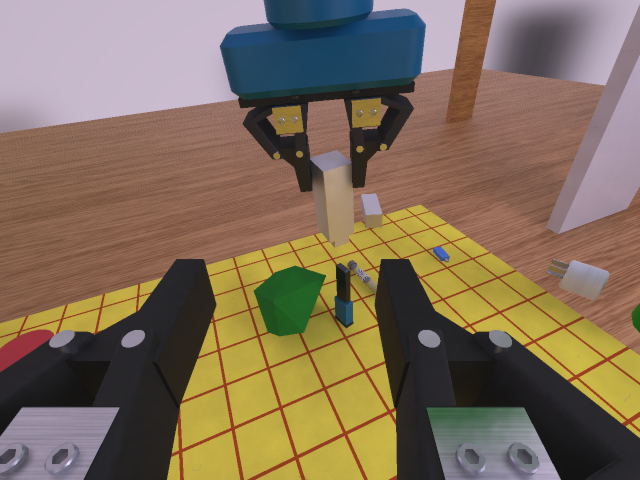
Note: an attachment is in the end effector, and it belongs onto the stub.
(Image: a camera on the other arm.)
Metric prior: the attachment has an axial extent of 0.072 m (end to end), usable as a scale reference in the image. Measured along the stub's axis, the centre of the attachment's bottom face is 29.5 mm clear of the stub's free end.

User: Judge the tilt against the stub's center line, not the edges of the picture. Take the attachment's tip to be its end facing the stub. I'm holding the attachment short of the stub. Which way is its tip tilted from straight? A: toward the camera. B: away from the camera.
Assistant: B
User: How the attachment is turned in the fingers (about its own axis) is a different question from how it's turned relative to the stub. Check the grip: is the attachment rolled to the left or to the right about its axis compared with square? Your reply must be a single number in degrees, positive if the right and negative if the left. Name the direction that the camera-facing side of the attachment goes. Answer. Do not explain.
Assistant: +25
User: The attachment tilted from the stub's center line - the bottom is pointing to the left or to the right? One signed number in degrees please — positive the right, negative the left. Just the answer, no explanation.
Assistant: +2
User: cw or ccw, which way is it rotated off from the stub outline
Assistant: cw
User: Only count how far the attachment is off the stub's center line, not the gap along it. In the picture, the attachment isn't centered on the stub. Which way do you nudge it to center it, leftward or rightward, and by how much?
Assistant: Rightward, 5 mm
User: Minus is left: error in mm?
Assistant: -5 mm
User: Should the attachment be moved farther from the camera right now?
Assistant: No
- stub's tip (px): x=342, y=266
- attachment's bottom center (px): x=336, y=237
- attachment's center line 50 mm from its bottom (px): x=332, y=187
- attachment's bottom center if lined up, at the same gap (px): x=342, y=239
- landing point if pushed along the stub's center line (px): x=336, y=264
